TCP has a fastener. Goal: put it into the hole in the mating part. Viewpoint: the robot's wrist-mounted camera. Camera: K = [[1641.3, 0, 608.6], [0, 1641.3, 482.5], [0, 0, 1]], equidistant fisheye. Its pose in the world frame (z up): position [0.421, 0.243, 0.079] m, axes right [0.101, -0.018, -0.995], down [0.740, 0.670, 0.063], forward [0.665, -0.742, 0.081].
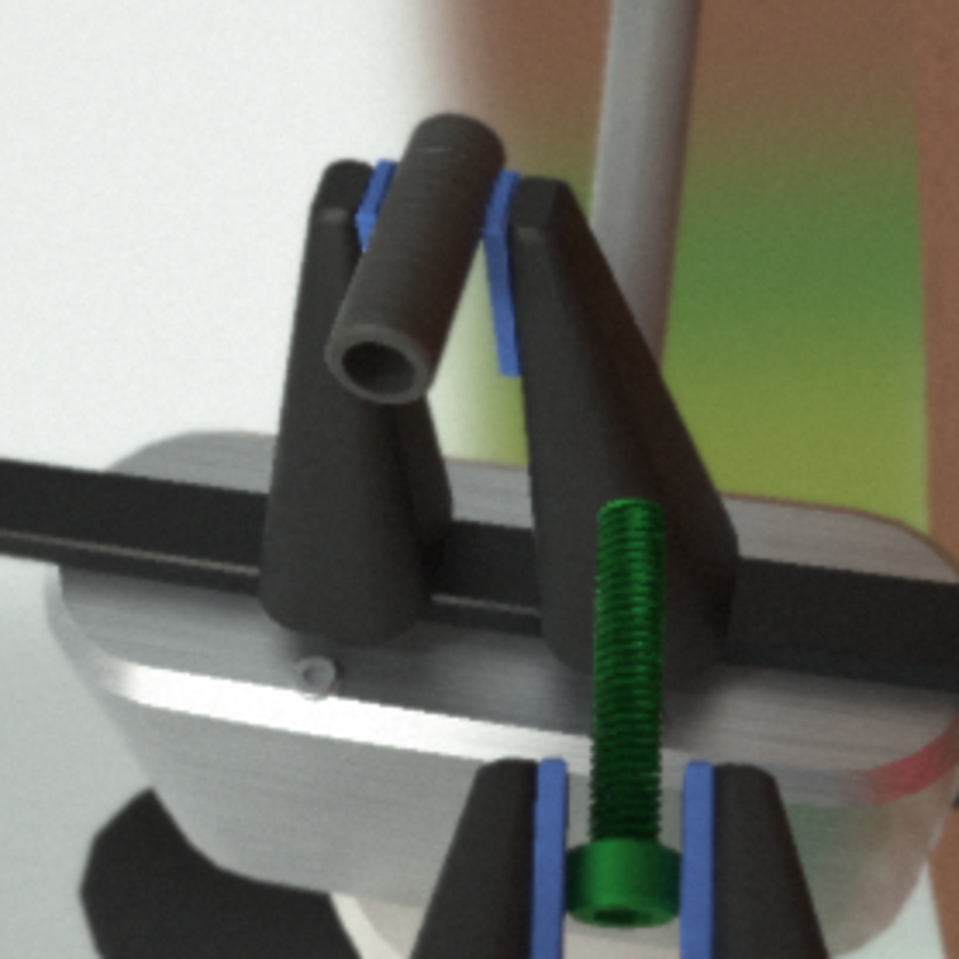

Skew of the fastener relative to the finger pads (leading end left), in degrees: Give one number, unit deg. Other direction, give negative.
0

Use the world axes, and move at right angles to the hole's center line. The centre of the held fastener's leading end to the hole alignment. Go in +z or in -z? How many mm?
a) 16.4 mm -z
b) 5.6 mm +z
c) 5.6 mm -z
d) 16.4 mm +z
d

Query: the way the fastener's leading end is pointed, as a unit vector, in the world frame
[-0.32, -0.95, -0.04]

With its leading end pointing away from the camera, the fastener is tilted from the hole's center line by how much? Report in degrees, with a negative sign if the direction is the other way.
-8

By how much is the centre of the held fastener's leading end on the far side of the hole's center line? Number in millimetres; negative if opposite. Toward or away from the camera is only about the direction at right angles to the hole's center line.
7.0

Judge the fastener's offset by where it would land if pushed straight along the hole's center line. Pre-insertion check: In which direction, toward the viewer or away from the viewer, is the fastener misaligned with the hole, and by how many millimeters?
Away from the viewer, 7.0 mm

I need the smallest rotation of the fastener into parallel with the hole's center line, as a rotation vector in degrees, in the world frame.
[6, -3, 11]

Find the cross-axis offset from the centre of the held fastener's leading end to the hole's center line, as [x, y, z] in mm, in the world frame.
[-13.2, -0.9, 16.4]

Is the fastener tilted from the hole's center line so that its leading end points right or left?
left

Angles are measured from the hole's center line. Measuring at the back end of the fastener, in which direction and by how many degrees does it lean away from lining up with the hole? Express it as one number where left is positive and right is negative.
-10°

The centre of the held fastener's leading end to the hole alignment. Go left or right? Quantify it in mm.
left, 19.9 mm

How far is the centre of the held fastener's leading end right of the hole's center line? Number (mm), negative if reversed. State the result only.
19.9
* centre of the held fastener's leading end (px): (632, 513)
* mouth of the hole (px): (378, 369)
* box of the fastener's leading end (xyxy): [599, 497, 665, 528]
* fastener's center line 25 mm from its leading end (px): (624, 849)
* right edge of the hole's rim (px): (415, 379)
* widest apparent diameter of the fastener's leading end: 67 px
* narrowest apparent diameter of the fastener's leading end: 31 px
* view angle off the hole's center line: 50°
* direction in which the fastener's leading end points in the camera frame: [0.03, -0.88, 0.48]
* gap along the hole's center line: 0.9 mm
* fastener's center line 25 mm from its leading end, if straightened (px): (569, 819)
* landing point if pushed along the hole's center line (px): (634, 503)
